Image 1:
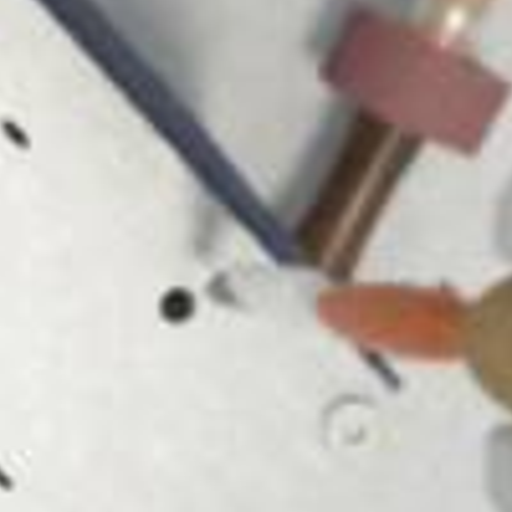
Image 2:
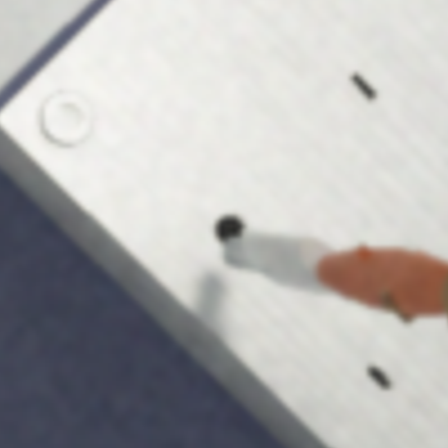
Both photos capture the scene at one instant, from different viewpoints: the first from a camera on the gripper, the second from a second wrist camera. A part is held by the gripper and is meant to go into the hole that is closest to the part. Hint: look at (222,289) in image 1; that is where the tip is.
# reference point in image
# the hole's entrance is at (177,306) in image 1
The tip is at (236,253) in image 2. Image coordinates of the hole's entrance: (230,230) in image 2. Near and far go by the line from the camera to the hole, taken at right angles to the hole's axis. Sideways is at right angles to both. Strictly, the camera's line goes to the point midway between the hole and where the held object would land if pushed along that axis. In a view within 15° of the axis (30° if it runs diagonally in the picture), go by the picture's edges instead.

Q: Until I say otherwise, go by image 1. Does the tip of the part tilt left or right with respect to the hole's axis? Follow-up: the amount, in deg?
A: Left, 1°
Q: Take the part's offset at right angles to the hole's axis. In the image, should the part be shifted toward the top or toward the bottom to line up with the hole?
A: Toward the bottom
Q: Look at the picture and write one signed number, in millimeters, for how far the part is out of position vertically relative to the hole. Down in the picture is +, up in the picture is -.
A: -3.7 mm
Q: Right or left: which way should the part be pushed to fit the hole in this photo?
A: It should be pushed to the left.
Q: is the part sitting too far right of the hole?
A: yes
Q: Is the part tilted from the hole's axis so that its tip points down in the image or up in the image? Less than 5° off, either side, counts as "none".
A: Down
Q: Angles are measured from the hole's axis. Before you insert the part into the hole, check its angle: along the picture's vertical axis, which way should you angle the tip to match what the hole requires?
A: Up
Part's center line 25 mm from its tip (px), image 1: (304,303)
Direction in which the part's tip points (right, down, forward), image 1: [-0.30, -0.01, 0.95]
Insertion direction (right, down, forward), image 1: [-0.28, -0.20, 0.94]
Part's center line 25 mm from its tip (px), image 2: (308,265)
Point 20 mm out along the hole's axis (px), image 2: (285,201)
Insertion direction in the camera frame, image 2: [-0.31, 0.18, 0.93]
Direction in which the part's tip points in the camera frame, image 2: [-0.30, -0.01, 0.95]
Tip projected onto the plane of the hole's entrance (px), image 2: (214,263)
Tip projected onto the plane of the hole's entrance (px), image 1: (200,268)
